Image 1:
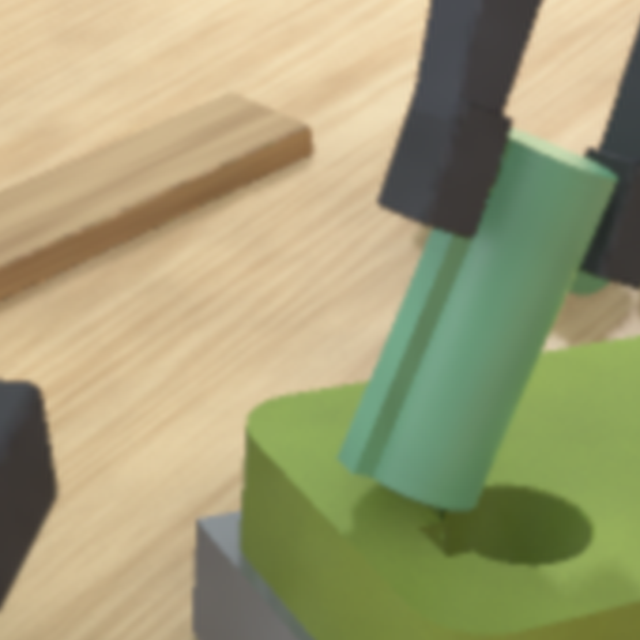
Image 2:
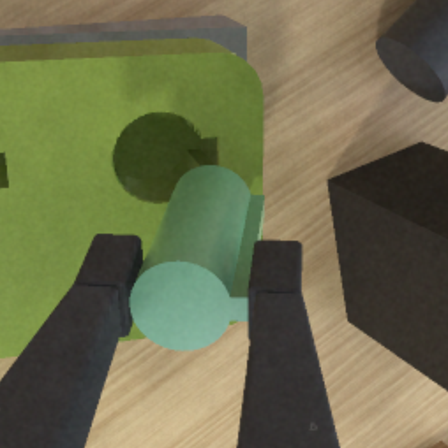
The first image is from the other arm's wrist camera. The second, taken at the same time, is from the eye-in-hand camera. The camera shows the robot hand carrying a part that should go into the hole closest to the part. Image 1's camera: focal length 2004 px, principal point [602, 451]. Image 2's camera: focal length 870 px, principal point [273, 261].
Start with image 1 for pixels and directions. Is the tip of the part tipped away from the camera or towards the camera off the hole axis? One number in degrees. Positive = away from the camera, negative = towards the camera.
-14

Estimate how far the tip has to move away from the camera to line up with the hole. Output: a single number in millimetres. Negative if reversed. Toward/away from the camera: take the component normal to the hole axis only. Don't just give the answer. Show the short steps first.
Image 1: tip at [415, 479], hole at [518, 523]
Image 2: tip at [212, 202], hole at [160, 157]
Let g be the gap along the axis, d the offset away from image 1's camera, and s the offset to the right in image 1
s ≈ -15.0 mm
In image 1 it looks 4.1 mm out along the axis: 0.86 g + 0.51 d + 0.02 s = 4.1
In image 2 it looks 3.6 mm across the axis (right is positive): -0.91 d - 0.4 s = 3.6
Solving: g = 3.6 mm, d = 2.6 mm
Answer: -2.6

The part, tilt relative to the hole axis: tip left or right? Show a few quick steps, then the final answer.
Tip at [415, 479]
30 mm back along its center line: [498, 284]
If it were straight, that would be at [436, 284]
The difference has a component of 60.9 px right
At about 7.47 px/mm, that's 60.9 / 7.47 = 8.2 mm
Its back end leans asin(8.2 / 30) = 16° that way, so its tip points left
Answer: Left
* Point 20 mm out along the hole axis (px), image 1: [535, 397]
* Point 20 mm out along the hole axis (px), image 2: [179, 184]
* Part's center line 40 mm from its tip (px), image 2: [188, 282]
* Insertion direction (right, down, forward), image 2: [-0.31, -0.38, 0.87]
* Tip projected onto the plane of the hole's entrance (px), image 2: [208, 198]
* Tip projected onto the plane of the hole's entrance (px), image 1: [412, 501]
